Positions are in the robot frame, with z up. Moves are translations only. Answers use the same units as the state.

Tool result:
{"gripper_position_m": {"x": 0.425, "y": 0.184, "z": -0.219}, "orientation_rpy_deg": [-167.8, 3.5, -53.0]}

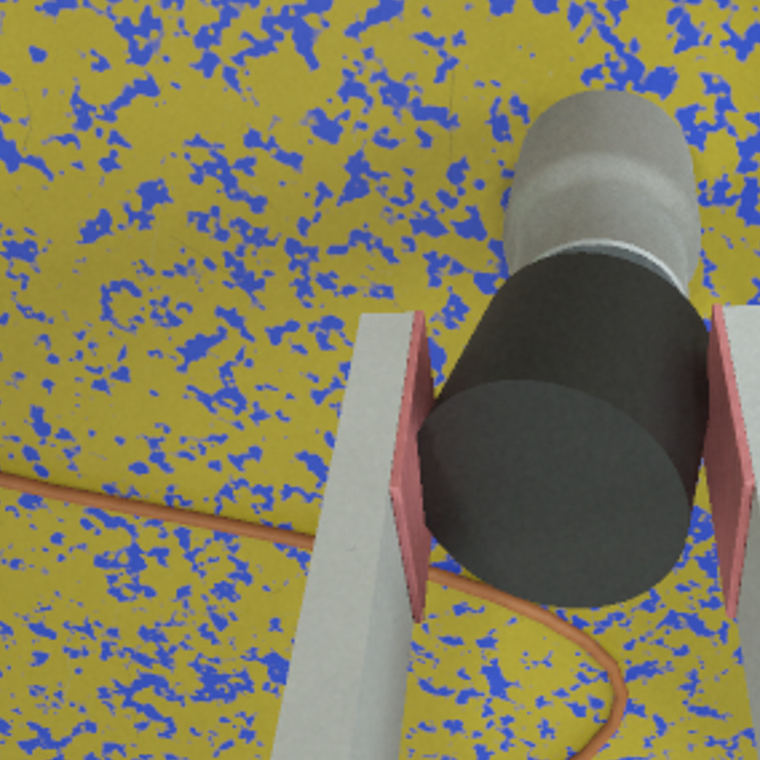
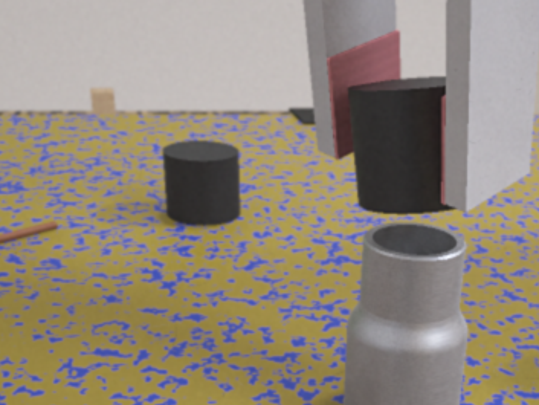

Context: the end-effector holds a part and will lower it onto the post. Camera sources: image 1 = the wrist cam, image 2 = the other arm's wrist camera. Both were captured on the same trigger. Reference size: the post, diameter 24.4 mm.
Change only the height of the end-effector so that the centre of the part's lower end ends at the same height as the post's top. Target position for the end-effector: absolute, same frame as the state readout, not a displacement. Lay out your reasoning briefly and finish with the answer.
Now at {"x": 0.425, "y": 0.184, "z": -0.219}
Move by {"x": 0.000, "y": 0.000, "z": -0.009}
x: 0.425 + 0.000 = 0.425
y: 0.184 + 0.000 = 0.184
z: -0.219 - 0.009 = -0.228
Answer: {"x": 0.425, "y": 0.184, "z": -0.228}
